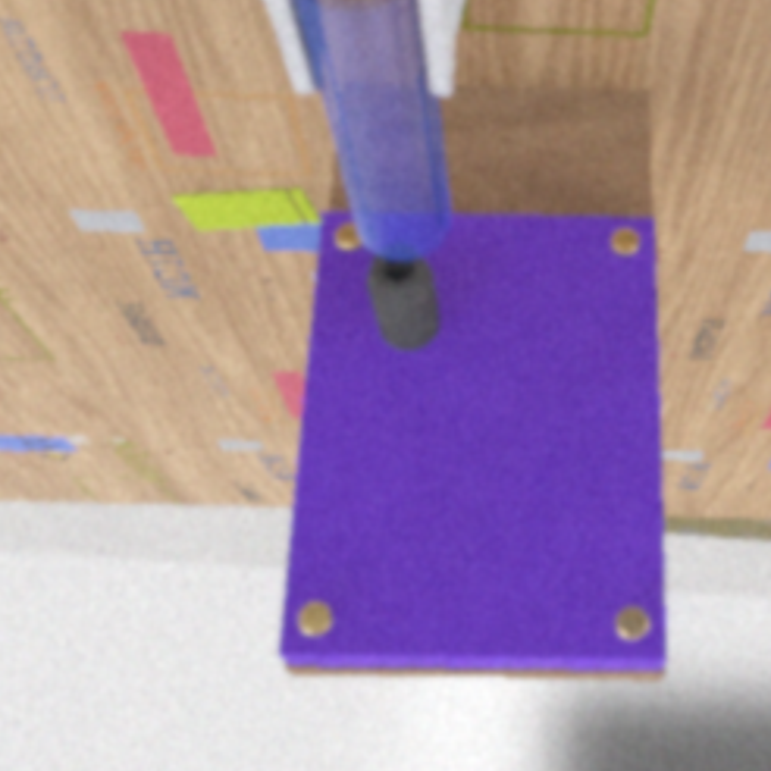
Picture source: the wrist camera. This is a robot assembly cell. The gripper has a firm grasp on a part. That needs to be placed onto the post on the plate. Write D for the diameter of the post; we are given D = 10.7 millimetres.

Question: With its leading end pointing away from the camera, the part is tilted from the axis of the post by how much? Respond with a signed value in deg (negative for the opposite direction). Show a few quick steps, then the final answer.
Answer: Leading end at (404,219)
30 mm back along its center line: (381,95)
If it were straight, that would be at (381,95)
The difference has a component of 0.0 px away from the camera
At about 6.71 px/mm, that's 0.0 / 6.71 = 0.0 mm
Its back end leans asin(0.0 / 30) = 0° that way
Answer: 0

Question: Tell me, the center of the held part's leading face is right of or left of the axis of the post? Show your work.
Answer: Leading end at (404,219), post at (397,266)
Gap along the axis ≈ 11.8 mm
Pushed straight on, it lands at (411,258)
Its miss has a component of 14.9 px right
Scale that way ≈ 6.47 px/mm
Offset = 14.9 / 6.47 = 2.3 mm
Answer: Right

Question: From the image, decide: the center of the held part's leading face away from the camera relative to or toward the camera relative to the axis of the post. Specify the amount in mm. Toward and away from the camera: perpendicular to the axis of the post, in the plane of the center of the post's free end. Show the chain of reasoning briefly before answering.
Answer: Leading end at (404,219), post at (397,266)
Gap along the axis ≈ 11.8 mm
Pushed straight on, it lands at (411,258)
Its miss has a component of 6.2 px away from the camera
Scale that way ≈ 5.67 px/mm
Offset = 6.2 / 5.67 = 1.1 mm
Answer: Away, 1.1 mm

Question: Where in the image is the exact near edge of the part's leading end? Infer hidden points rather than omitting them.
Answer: (412,260)

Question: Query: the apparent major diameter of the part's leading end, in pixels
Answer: 96 px

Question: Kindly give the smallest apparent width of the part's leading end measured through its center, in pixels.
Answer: 82 px

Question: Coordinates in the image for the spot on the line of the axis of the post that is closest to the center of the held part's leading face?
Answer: (389,228)

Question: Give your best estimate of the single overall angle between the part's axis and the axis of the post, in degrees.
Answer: 0°
